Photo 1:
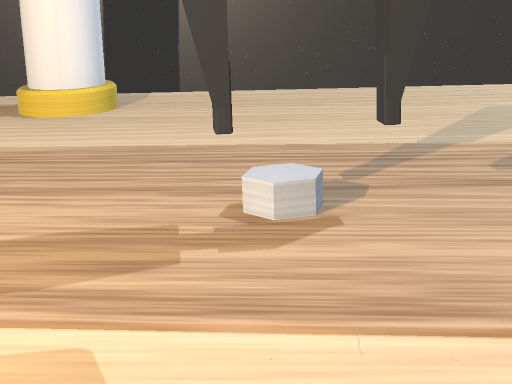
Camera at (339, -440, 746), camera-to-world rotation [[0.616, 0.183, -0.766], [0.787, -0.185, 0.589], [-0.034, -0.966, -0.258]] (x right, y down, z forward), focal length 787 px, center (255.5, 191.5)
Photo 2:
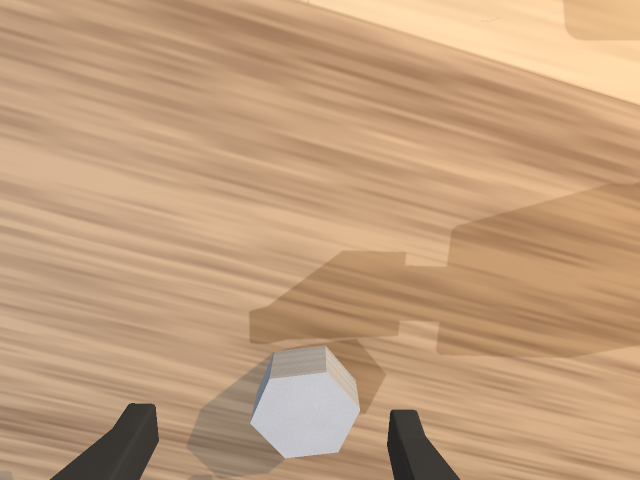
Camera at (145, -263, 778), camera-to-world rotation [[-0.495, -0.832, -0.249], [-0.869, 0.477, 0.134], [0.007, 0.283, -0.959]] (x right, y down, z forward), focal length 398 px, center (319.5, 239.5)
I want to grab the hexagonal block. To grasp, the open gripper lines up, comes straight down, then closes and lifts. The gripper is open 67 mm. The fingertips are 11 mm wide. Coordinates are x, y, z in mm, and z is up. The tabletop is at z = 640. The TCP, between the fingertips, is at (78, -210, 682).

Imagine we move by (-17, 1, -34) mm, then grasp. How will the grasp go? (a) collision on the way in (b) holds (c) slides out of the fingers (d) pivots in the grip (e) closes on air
b

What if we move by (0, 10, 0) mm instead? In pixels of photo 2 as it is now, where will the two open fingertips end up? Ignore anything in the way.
(130, 436) and (358, 441)

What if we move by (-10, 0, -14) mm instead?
(192, 412) and (394, 417)
